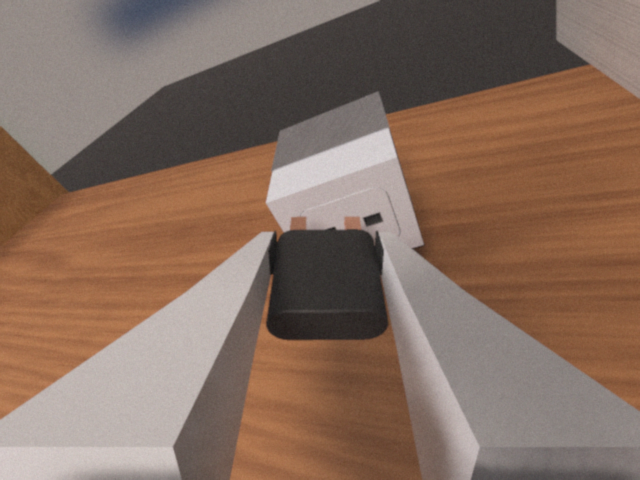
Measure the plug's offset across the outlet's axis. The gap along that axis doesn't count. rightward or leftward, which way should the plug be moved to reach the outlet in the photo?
rightward

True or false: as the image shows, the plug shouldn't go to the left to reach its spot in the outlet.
True

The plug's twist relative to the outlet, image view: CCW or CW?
CW

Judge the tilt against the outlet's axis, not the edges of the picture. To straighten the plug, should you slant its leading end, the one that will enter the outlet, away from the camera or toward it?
toward

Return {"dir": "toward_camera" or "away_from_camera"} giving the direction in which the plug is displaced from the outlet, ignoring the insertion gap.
{"dir": "toward_camera"}

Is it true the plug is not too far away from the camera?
Yes

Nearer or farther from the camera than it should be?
nearer
